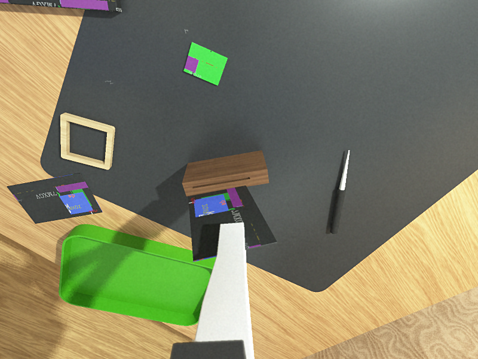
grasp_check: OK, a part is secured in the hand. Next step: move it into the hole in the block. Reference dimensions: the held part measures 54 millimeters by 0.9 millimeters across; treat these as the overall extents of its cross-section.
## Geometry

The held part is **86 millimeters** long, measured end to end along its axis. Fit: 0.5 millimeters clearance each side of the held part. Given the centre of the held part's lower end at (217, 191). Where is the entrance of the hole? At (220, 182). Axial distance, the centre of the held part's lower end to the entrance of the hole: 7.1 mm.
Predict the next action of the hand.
Swing the part's rear end 9° left and 7° to the far side, pivoting on its tip. Twist it 4° counterclockwise, as seen from its rear end. Shift the part 3 mm right and 5 mm to the near side. Then push it straight in.
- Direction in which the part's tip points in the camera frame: [-0.20, -0.42, 0.88]
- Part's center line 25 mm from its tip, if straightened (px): (216, 207)
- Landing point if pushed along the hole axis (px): (217, 187)
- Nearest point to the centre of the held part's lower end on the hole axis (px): (220, 186)
